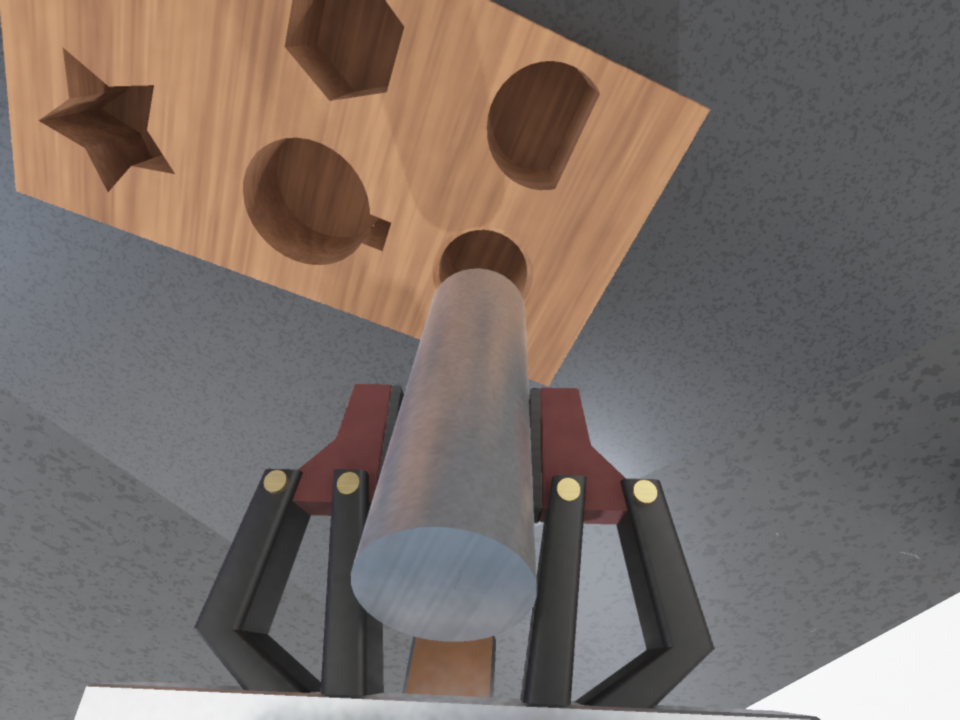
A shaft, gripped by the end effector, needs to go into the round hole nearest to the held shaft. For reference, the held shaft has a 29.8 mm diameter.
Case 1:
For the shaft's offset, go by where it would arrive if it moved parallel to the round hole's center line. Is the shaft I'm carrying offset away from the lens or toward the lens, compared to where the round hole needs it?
It's offset away from the lens.

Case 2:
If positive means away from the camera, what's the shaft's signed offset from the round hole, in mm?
+3 mm
